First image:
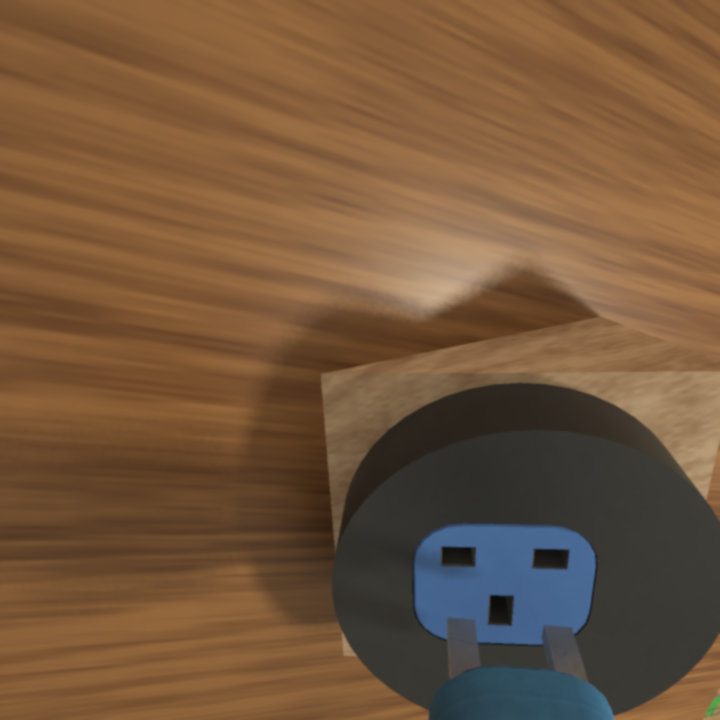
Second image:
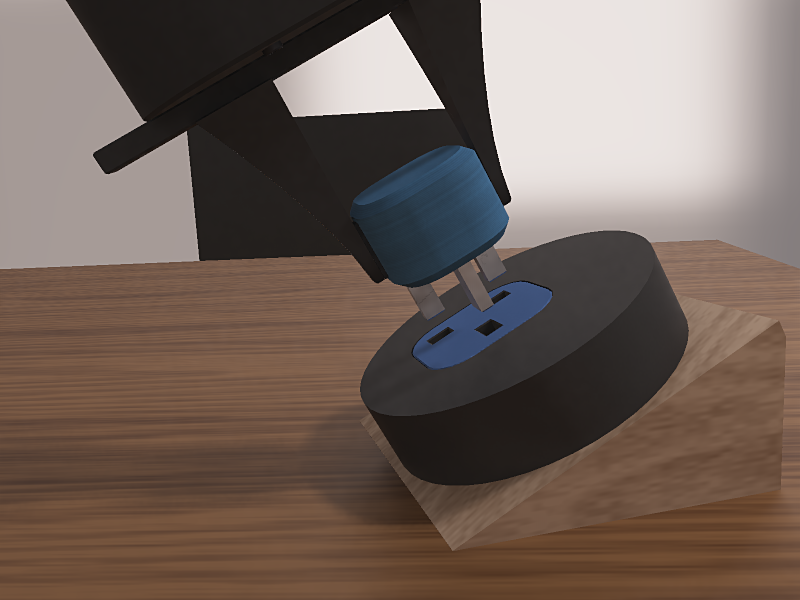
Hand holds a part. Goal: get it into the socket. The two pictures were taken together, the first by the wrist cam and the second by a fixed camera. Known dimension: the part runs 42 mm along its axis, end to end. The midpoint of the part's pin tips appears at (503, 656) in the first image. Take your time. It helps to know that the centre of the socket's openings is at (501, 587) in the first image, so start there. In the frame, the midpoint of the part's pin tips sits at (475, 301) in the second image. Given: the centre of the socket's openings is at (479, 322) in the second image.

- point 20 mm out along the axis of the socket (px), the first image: (514, 657)
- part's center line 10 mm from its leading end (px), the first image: (509, 694)
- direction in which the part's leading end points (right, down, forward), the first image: [0.09, -0.39, 0.92]
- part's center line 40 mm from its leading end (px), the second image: (409, 181)
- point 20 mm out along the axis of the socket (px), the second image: (449, 268)
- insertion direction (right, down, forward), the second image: [0.49, 0.83, 0.27]
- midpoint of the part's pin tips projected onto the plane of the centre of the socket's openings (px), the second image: (491, 330)
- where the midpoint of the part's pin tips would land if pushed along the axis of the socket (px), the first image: (497, 621)

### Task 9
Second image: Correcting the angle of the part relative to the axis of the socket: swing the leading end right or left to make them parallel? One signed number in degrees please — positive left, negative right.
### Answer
0

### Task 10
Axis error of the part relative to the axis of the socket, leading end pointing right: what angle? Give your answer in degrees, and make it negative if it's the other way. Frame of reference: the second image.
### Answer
0

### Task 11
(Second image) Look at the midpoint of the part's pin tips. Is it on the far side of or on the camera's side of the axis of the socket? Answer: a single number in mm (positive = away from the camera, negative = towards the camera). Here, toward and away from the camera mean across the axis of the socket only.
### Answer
-11.0

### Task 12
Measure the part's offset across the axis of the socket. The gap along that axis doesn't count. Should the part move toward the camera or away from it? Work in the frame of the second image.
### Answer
away

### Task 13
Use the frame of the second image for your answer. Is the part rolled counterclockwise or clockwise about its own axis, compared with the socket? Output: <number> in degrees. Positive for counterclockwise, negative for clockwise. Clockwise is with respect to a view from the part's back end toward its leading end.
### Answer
-3

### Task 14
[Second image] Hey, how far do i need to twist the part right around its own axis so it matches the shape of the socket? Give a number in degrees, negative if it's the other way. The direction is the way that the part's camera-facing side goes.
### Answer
3

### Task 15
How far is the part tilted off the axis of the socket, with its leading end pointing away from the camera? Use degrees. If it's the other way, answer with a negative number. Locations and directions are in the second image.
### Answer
0
